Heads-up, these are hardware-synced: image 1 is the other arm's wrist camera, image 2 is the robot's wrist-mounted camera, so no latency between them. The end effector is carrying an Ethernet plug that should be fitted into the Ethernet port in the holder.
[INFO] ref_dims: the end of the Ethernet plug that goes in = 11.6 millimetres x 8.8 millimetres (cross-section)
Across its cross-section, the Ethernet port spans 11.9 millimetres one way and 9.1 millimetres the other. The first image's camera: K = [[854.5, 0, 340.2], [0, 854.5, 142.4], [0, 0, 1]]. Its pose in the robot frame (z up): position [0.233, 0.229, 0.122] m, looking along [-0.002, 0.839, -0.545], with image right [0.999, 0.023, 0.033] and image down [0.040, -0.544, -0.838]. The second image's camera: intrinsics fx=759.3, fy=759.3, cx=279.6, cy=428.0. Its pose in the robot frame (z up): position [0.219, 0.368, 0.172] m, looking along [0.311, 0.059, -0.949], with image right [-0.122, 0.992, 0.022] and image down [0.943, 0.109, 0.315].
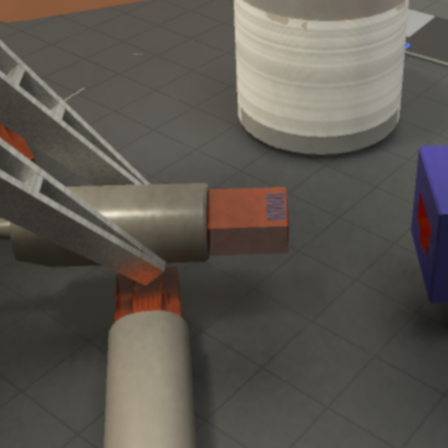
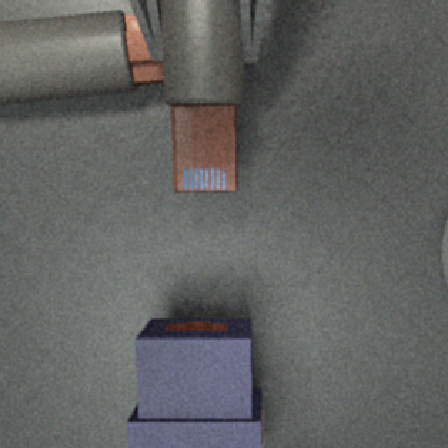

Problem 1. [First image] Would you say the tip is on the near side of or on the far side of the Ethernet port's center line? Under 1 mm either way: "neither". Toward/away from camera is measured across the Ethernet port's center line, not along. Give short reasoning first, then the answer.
The first image: tip at (287, 219), Ethernet port at (423, 223)
The second image: tip at (206, 191), Ethernet port at (197, 326)
Let g be the gap along the axis, d the offset away from the first image's camera, and s the offset downward in the first image
s ≈ -1.6 mm
In the first image it looks 25.8 mm out along the axis: 0.98 g + 0.19 d = 25.8
In the second image it looks 2.5 mm across the axis (right is positive): 0.83 d - 0.55 s = 2.5
Solving: g = 25.9 mm, d = 2.0 mm
So: Far side
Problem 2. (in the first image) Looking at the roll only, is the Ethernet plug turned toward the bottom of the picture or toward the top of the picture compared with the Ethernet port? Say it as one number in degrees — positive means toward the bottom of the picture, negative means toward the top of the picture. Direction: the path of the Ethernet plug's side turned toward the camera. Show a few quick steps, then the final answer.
Across its tip, its midline runs from (287, 236) to (287, 201)
Matched to the Ethernet port, that would run from (287, 237) to (287, 201)
So it's rolled about 2° toward the bottom of the picture
So: 2
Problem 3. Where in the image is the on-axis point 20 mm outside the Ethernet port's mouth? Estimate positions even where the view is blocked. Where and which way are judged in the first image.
(319, 226)
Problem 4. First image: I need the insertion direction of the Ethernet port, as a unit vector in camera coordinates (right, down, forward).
[1.00, -0.02, 0.10]
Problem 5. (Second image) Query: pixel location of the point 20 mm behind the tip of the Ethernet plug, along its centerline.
(203, 76)
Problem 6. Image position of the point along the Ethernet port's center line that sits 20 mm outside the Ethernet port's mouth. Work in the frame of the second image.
(194, 223)
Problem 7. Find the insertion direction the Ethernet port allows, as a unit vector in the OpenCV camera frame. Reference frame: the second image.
[0.00, 0.95, 0.32]
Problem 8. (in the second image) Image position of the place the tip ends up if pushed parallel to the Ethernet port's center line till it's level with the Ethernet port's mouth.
(209, 326)
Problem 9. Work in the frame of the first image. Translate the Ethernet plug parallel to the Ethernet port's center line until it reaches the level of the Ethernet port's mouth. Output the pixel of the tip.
(421, 215)
